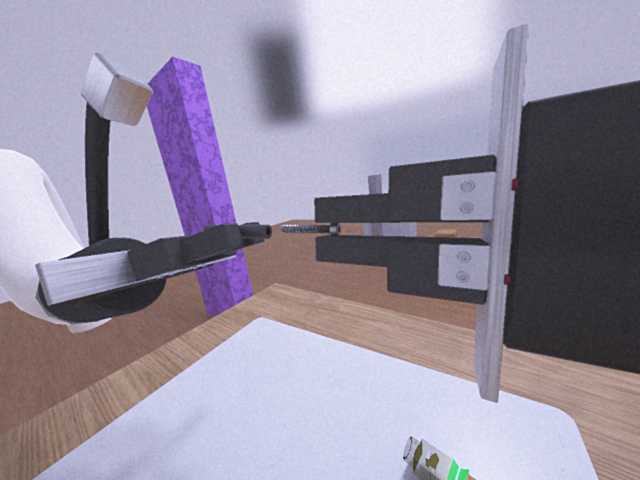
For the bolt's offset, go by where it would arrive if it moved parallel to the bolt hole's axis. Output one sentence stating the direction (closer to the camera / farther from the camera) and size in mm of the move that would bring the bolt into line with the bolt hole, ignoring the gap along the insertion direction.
Move it 5 mm farther from the camera.

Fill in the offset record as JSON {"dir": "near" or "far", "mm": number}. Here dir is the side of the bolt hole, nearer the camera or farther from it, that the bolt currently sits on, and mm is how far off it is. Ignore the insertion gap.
{"dir": "near", "mm": 5}

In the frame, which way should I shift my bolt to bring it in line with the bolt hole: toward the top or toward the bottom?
bottom

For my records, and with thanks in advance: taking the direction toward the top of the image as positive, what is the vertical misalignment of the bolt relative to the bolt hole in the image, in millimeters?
+2 mm

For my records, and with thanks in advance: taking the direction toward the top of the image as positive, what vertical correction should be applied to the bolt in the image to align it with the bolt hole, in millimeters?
-2 mm
